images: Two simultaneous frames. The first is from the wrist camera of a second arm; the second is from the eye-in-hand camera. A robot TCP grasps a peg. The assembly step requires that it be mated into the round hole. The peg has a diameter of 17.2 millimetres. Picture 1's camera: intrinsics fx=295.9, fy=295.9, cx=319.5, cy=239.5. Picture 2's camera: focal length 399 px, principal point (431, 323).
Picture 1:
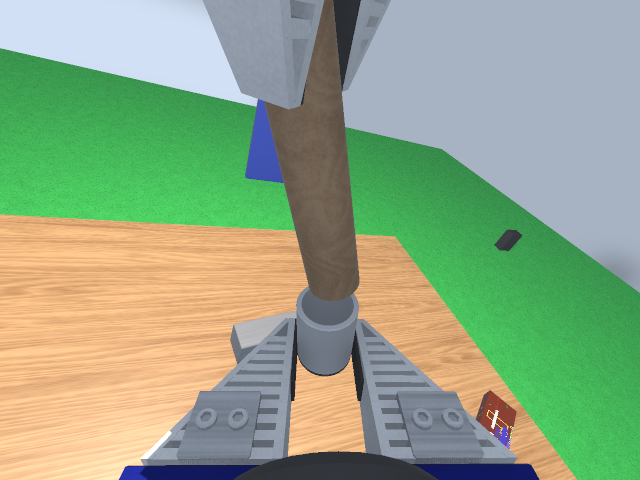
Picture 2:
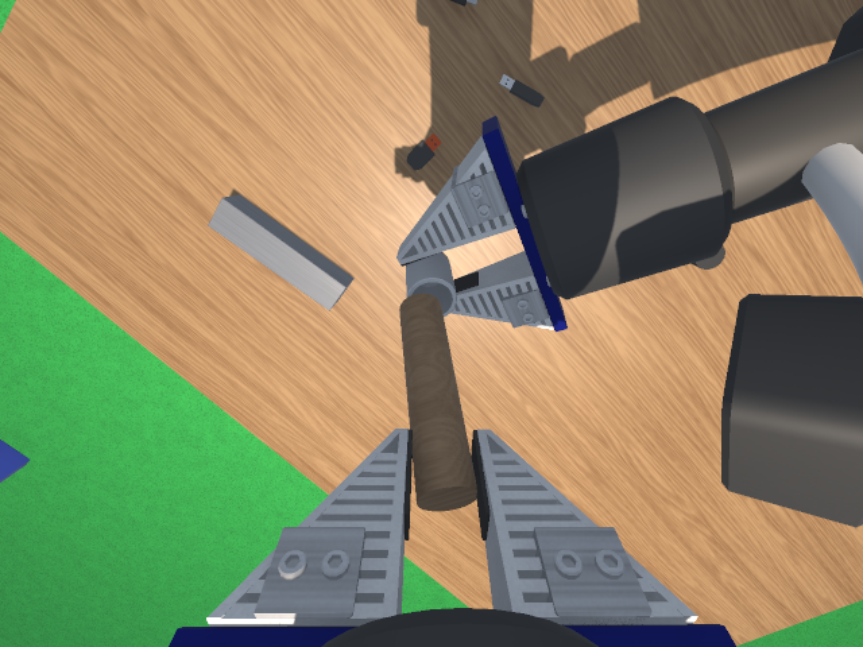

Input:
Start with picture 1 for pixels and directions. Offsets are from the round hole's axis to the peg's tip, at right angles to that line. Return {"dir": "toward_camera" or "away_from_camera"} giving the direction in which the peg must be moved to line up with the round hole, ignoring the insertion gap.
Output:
{"dir": "toward_camera"}

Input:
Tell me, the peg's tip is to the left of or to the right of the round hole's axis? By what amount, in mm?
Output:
Right, 1.5 mm

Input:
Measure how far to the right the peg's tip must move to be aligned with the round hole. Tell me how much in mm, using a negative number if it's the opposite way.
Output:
-1.5

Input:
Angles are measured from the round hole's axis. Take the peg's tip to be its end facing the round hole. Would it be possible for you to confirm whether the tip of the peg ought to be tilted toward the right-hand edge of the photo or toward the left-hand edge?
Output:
It ought to be tilted toward the left-hand edge.

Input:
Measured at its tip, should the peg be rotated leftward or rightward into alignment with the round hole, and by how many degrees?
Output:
Leftward, 10.4°

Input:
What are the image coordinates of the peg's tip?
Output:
(333, 281)

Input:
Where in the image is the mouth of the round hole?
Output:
(327, 303)

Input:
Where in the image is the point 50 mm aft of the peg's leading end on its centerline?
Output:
(308, 131)

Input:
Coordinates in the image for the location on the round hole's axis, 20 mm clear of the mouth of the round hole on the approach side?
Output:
(330, 259)

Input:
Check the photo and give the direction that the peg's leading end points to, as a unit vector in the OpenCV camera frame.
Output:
[0.15, 0.79, 0.59]

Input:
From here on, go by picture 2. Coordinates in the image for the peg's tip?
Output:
(420, 309)

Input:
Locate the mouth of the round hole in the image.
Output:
(431, 300)

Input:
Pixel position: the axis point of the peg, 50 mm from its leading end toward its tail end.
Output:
(436, 417)

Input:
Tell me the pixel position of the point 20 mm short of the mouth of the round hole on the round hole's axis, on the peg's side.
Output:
(435, 329)

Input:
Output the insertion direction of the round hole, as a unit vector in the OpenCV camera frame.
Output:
[-0.06, -0.59, 0.81]

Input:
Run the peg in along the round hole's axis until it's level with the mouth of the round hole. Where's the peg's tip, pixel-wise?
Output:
(420, 301)

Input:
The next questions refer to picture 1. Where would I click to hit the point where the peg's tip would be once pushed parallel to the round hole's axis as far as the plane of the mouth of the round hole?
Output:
(332, 293)

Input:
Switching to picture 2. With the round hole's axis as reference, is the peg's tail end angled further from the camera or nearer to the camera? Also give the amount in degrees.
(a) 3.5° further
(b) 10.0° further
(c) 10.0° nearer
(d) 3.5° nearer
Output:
b

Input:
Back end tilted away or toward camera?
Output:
away
